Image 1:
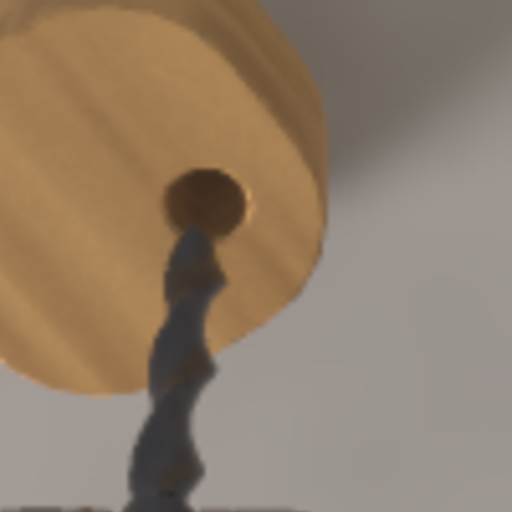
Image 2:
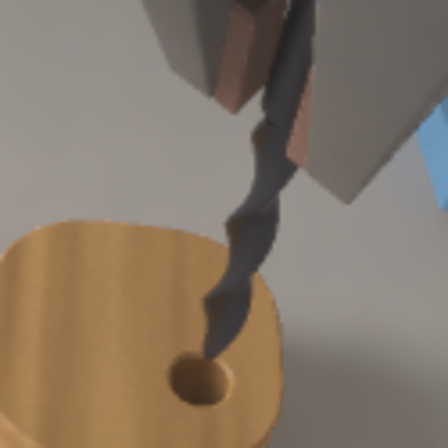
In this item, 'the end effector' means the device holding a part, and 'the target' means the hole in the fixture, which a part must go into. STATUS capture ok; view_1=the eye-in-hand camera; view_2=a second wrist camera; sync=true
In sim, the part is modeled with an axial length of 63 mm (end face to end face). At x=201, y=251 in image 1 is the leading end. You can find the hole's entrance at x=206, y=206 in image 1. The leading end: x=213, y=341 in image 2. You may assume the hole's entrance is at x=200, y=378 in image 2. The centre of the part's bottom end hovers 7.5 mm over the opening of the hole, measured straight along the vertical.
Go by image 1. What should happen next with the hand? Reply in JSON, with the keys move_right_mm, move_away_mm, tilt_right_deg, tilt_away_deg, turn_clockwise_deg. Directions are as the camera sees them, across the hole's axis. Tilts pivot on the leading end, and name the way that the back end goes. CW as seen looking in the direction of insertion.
{"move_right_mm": 0.0, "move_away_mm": -0.2, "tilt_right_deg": 1, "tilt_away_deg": -1, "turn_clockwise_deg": 0}
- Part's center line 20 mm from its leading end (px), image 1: x=179, y=391
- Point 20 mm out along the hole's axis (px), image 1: x=191, y=329
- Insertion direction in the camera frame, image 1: [0.05, -0.27, 0.96]
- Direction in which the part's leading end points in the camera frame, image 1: [0.07, -0.29, 0.95]
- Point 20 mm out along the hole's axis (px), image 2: x=241, y=268
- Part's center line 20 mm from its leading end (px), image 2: x=252, y=221
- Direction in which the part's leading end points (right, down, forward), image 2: [-0.10, 0.46, 0.88]
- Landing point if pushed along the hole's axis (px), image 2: x=199, y=379
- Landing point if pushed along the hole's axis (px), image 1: x=206, y=208
